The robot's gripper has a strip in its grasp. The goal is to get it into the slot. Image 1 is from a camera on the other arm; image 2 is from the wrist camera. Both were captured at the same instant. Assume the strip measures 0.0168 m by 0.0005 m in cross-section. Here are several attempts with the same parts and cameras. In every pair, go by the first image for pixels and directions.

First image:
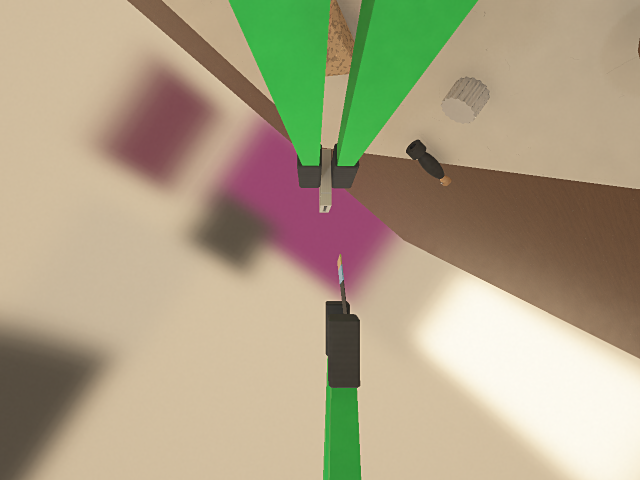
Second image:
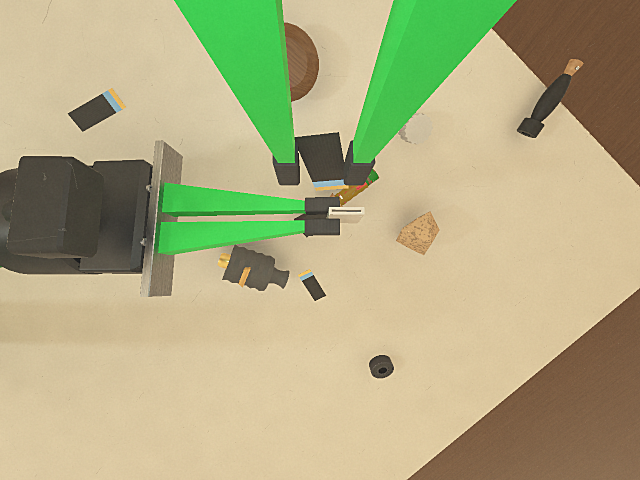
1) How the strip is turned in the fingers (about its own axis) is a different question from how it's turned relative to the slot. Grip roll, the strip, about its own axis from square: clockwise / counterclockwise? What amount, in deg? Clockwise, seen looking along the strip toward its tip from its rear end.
1 degree clockwise
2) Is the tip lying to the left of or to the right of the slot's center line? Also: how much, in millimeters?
6 mm right
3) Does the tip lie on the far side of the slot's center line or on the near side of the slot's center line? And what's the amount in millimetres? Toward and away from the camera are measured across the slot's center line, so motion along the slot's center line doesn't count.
10 mm to the near side
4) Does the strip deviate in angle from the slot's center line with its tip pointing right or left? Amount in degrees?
6 degrees left
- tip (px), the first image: (339, 258)
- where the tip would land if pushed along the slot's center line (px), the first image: (339, 205)
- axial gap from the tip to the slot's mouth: 22 mm

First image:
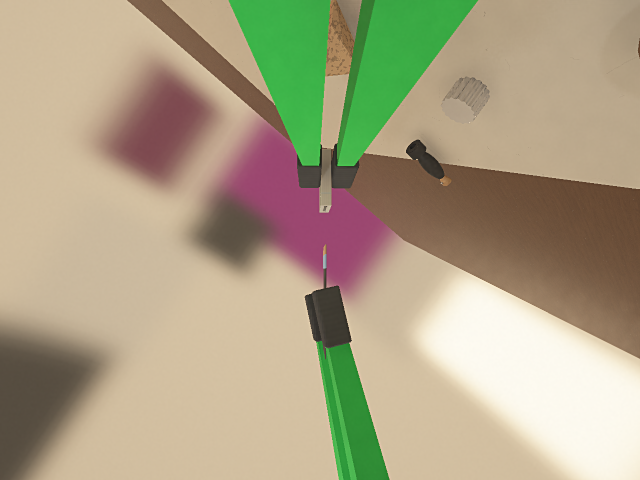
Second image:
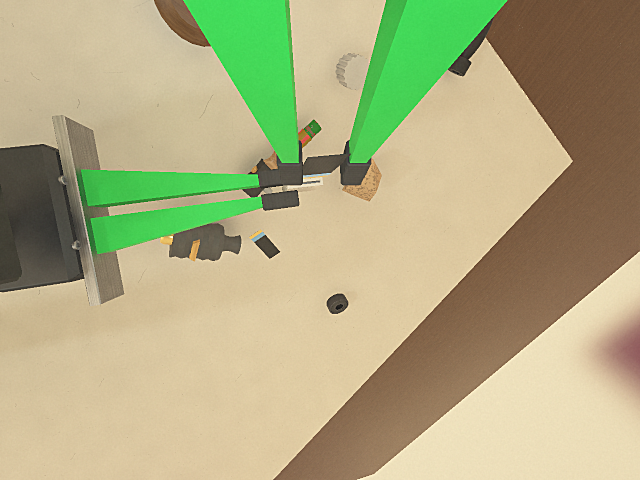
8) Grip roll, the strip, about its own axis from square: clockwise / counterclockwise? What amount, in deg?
7 degrees counterclockwise
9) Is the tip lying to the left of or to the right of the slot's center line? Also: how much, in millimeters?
0 mm
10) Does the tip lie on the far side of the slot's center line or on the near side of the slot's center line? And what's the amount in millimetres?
0 mm
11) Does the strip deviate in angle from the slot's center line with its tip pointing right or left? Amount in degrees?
0 degrees
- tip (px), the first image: (324, 246)
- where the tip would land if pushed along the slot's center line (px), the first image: (324, 209)
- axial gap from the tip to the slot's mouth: 17 mm

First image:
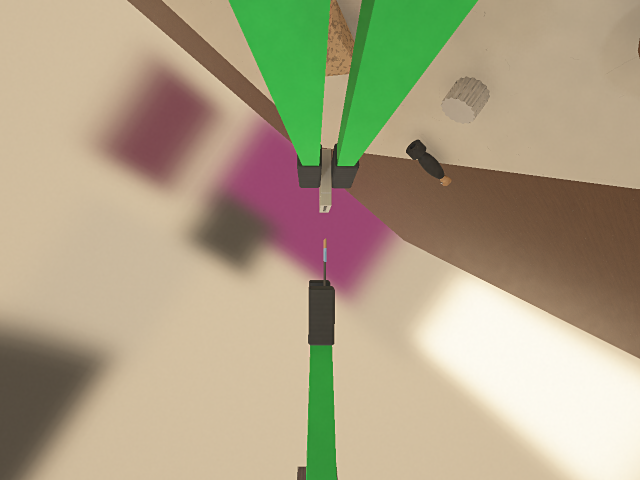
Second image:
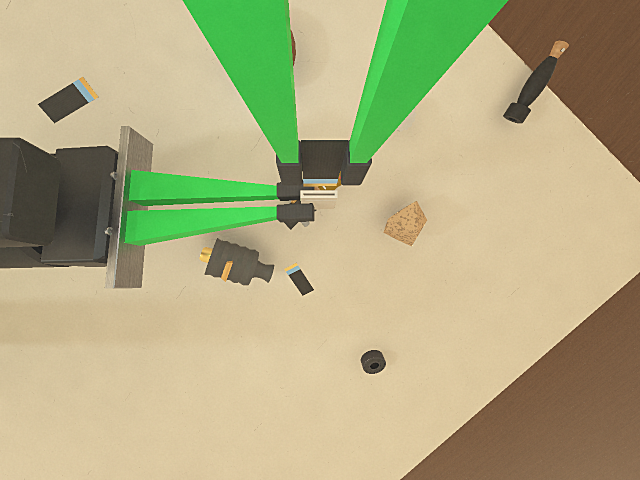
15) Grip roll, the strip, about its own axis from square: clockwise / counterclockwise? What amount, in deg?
0 degrees
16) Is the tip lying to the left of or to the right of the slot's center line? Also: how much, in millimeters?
0 mm
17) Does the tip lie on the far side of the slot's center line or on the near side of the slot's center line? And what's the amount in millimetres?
0 mm
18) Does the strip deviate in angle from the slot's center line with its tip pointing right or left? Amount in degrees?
0 degrees
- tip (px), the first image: (324, 239)
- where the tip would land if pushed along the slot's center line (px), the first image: (324, 209)
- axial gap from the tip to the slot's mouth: 14 mm

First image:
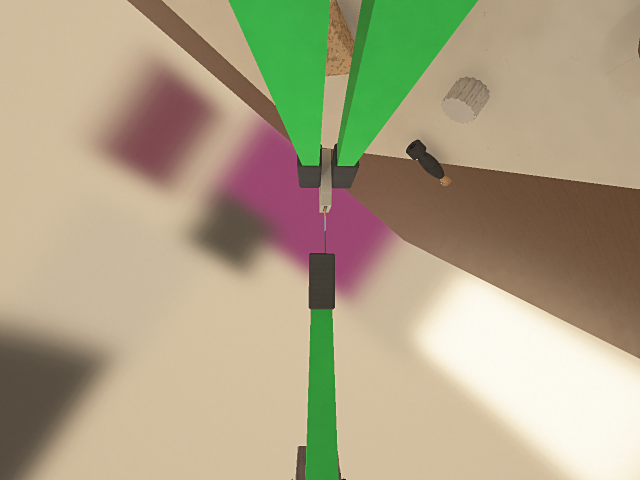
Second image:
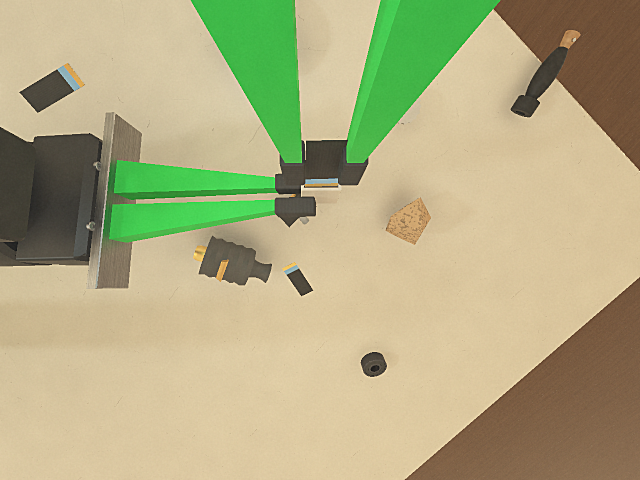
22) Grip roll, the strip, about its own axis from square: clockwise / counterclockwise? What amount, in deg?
2 degrees counterclockwise
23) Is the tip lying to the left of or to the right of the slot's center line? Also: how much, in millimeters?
0 mm
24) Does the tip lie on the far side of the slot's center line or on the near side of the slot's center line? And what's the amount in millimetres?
0 mm
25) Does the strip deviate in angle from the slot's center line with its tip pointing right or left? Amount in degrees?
0 degrees
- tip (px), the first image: (325, 209)
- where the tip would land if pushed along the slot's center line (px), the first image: (325, 209)
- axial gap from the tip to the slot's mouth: 0 mm

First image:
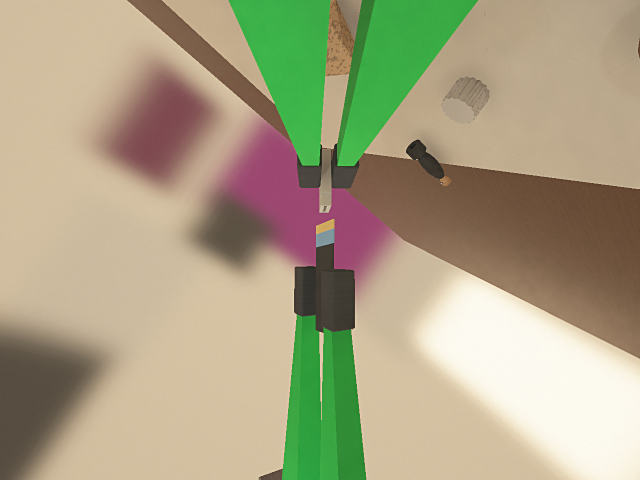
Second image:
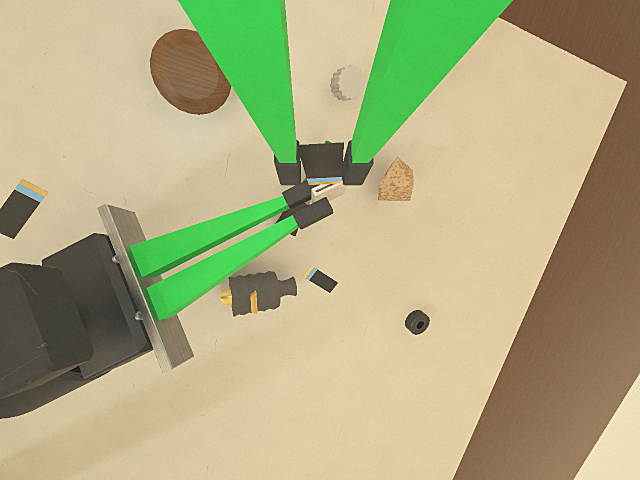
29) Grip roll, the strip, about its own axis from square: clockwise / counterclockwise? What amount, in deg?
1 degree counterclockwise
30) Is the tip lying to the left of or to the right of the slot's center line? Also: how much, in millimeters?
0 mm
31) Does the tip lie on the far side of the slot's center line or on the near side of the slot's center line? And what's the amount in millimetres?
4 mm to the near side
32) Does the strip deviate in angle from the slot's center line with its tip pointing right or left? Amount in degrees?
0 degrees
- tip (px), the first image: (324, 222)
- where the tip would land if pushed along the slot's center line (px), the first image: (324, 207)
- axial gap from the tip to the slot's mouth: 7 mm

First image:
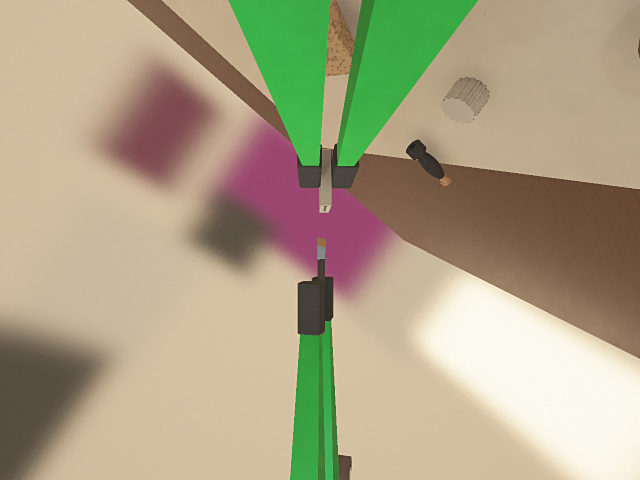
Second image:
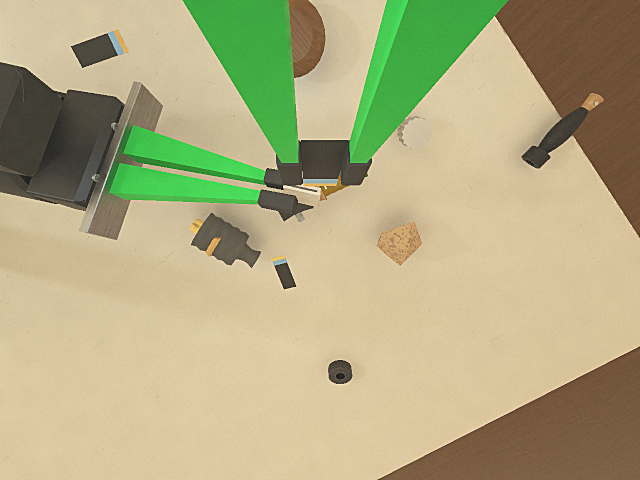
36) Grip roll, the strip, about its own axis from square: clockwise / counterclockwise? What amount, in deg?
0 degrees
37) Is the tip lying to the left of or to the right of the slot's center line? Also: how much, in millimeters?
2 mm left
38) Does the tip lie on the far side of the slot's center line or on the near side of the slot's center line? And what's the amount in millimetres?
10 mm to the far side
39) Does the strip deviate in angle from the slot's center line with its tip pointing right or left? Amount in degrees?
0 degrees
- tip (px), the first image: (321, 238)
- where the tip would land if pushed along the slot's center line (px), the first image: (321, 212)
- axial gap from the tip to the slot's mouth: 13 mm
